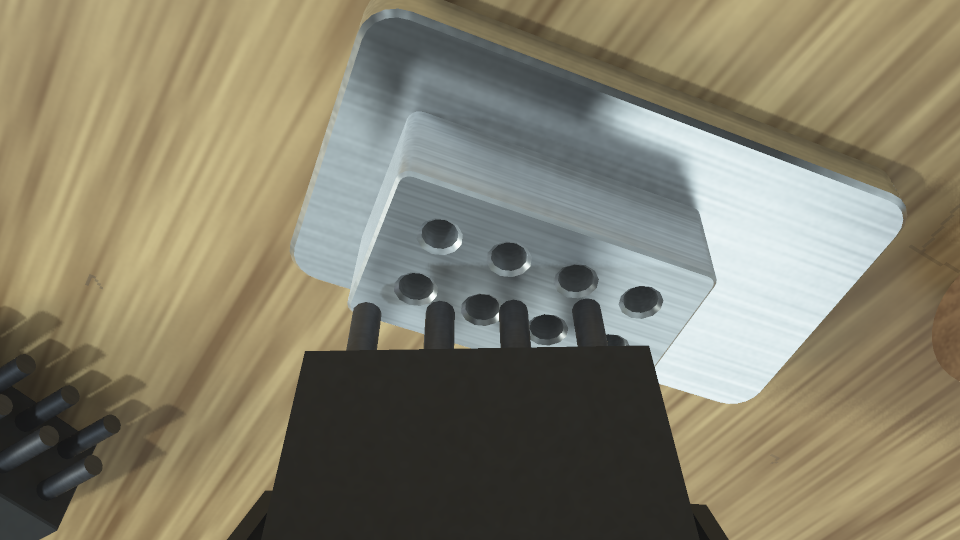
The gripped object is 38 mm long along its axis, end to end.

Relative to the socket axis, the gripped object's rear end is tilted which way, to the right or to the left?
right
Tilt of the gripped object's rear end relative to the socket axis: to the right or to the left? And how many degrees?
3° right
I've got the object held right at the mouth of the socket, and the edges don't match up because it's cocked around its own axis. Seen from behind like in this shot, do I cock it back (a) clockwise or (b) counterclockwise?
a
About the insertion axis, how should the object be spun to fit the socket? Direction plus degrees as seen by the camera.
CW 22°
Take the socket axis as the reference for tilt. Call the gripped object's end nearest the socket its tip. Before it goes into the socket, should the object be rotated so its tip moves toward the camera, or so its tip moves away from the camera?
It should be rotated so its tip moves toward the camera.
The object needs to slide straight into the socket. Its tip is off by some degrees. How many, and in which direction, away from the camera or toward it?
5 degrees, away from the camera.
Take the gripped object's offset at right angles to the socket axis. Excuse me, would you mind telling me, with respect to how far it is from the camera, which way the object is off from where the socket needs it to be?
Too far from the camera
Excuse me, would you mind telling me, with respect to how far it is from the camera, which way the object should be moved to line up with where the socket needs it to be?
Nearer the camera
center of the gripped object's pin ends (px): [477, 340]
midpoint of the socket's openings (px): [528, 295]
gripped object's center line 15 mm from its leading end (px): [478, 436]
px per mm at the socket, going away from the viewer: 6.7
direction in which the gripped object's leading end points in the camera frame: [-0.01, -0.57, 0.82]
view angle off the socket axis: 41°
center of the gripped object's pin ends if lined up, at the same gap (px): [528, 317]
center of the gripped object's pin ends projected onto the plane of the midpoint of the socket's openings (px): [478, 319]
